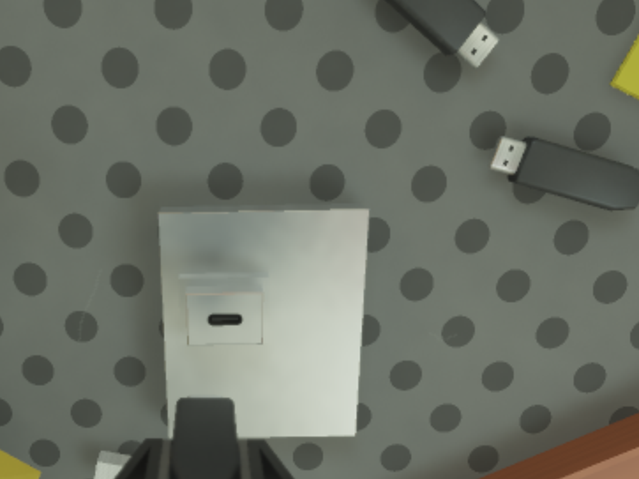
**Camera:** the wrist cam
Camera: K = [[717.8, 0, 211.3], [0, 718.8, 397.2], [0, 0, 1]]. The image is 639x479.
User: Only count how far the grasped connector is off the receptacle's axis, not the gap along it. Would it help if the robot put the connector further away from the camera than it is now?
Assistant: No
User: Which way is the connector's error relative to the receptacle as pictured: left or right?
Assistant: Left
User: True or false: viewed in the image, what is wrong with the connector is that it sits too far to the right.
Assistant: False
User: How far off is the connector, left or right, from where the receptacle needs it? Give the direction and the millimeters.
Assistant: 4.5 mm left
